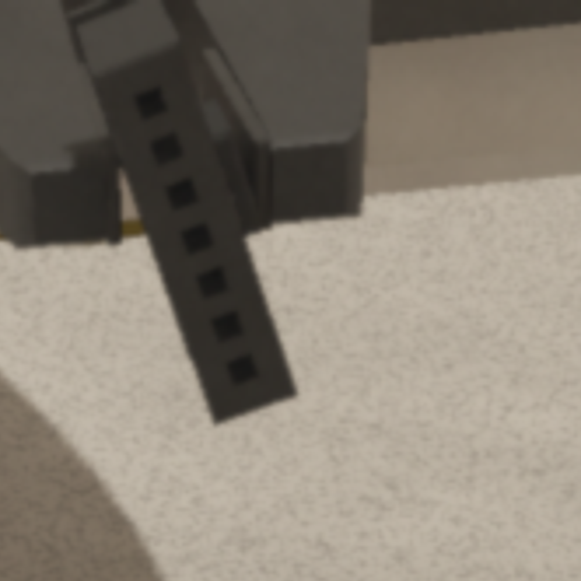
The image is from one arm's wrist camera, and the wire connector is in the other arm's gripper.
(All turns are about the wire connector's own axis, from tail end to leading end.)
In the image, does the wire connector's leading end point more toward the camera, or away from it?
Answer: toward

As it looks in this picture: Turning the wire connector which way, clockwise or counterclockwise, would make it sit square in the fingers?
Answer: clockwise

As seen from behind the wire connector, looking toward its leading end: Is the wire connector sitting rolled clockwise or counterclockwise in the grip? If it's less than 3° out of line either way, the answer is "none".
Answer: clockwise

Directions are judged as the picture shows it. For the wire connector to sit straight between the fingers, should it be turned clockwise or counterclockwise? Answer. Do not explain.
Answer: clockwise

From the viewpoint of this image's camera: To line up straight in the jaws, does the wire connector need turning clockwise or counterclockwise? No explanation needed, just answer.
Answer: clockwise
